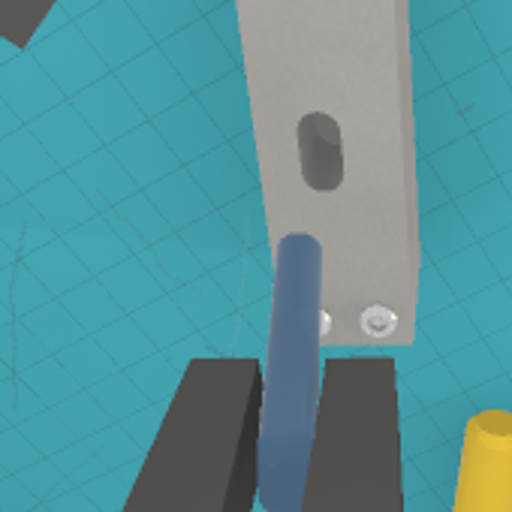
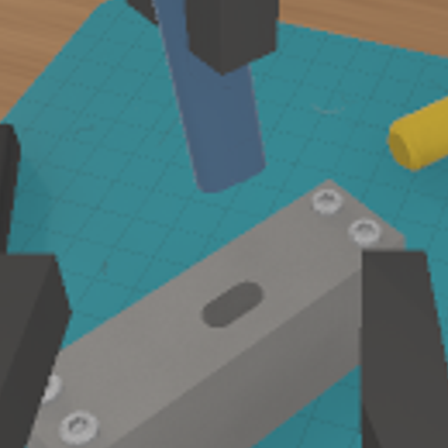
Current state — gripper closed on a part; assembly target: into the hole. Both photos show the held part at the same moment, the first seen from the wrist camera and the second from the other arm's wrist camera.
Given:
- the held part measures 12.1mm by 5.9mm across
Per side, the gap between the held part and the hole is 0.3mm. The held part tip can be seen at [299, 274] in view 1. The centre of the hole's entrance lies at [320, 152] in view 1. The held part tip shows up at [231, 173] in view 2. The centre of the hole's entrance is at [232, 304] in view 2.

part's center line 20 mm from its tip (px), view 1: [293, 360]
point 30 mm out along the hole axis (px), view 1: [294, 246]
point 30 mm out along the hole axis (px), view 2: [212, 186]
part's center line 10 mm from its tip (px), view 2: [221, 122]
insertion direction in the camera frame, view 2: [-0.03, 0.62, 0.78]
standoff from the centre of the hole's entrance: 30.1 mm
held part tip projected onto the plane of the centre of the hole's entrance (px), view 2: [249, 292]
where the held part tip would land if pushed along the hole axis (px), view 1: [324, 177]

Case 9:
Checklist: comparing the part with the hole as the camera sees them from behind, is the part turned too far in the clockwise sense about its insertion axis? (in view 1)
Yes

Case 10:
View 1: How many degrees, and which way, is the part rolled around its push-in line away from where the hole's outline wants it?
7° clockwise.

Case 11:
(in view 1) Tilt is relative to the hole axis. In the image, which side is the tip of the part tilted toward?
Left

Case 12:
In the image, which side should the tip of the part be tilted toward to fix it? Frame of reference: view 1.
Right

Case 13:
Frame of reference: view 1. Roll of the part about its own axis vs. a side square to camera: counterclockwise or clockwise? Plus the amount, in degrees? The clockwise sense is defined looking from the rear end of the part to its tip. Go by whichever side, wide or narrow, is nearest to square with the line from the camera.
2 degrees counterclockwise

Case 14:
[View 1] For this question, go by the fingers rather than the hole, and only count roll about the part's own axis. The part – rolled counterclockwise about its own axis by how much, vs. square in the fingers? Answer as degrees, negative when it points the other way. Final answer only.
-7

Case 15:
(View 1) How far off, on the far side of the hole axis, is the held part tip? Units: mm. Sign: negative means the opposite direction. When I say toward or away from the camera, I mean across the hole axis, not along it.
3.7

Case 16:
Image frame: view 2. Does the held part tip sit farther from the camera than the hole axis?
yes

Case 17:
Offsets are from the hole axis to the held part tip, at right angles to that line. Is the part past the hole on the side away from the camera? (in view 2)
Yes
